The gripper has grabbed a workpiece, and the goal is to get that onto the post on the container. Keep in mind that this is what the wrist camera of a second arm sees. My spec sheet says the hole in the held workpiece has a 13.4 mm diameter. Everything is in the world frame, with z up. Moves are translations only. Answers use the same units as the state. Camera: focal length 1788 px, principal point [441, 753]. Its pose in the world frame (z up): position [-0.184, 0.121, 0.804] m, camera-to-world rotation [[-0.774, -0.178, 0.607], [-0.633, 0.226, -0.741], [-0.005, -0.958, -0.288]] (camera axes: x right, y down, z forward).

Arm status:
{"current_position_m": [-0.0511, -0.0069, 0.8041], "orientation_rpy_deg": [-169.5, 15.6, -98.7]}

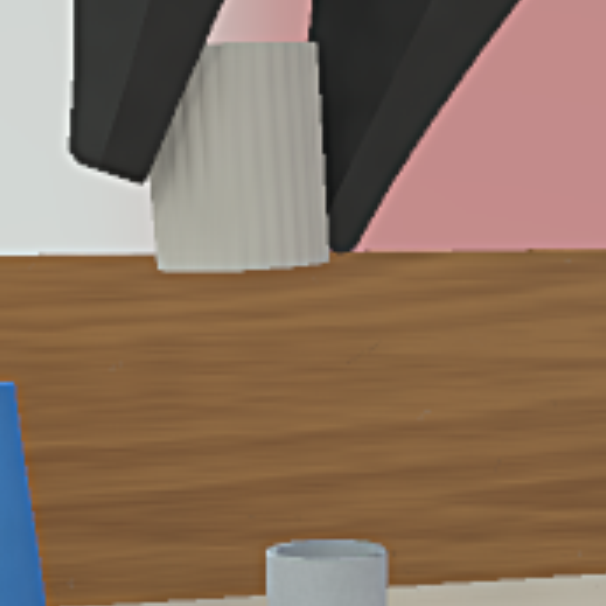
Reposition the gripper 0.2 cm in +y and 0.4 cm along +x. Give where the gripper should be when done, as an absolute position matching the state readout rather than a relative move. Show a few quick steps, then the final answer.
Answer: Now at [-0.0511, -0.0069, 0.8041]
Move by [0.0040, 0.0020, 0.0000]
x: -0.0511 + 0.0040 = -0.0471
y: -0.0069 + 0.0020 = -0.0049
z: 0.8041 + 0.0000 = 0.8041
Final answer: [-0.0471, -0.0049, 0.8041]
